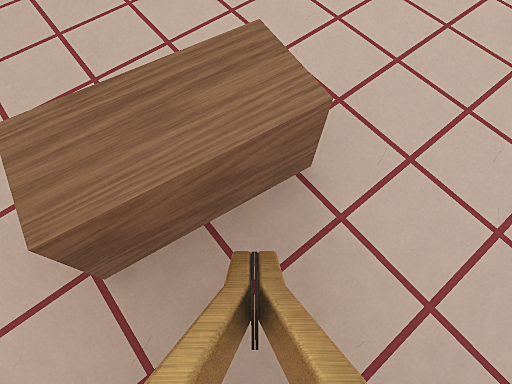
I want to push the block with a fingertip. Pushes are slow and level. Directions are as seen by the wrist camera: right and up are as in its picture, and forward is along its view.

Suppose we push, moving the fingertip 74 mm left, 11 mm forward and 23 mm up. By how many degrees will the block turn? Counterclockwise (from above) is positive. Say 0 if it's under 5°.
-21

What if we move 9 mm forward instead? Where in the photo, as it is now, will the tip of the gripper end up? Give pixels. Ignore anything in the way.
(254, 264)

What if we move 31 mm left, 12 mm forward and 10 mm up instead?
(183, 240)

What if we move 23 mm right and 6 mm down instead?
(311, 286)

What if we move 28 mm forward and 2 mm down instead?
(254, 259)

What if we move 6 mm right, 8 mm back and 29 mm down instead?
(270, 352)
